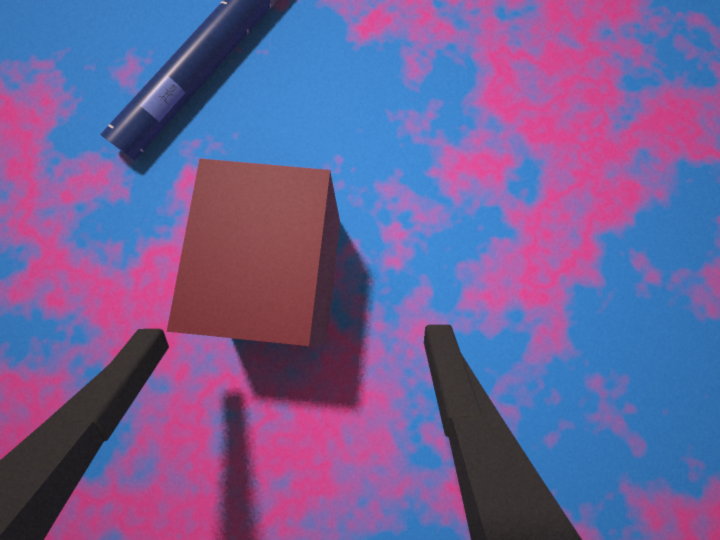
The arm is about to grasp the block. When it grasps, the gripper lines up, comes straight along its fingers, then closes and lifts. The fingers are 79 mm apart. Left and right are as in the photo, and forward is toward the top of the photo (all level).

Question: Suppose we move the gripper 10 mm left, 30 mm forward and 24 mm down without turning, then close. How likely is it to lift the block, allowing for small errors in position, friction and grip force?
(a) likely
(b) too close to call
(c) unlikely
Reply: a

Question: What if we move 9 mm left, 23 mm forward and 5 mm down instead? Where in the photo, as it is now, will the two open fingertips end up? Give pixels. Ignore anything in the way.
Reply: (155, 268) and (393, 264)

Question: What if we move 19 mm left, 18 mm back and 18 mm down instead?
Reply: (133, 390) and (361, 387)
